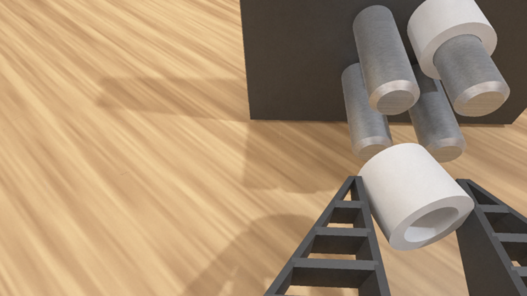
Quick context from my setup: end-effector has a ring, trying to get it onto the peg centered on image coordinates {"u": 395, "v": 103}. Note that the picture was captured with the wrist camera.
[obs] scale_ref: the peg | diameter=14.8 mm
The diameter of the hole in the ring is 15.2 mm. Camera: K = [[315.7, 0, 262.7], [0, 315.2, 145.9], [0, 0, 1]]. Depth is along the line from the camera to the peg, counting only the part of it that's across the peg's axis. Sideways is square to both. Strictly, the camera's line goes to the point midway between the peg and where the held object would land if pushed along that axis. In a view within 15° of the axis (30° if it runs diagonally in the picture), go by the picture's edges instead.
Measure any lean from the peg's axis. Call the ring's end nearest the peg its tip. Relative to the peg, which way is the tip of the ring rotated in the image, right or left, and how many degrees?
Left, 20 degrees

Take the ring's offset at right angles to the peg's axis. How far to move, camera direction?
13.0 mm toward the camera.

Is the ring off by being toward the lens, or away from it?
Away from the lens, 13.0 mm.

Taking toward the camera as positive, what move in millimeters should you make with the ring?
13.0 mm

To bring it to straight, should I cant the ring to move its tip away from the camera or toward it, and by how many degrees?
Tip toward the camera, 3°

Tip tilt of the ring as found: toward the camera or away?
As found, the tip is tilted 3° away from the camera.

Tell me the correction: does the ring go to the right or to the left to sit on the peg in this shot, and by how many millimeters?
To the right, 6.1 millimeters

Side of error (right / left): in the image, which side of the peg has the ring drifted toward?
Left

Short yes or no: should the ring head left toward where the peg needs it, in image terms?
No
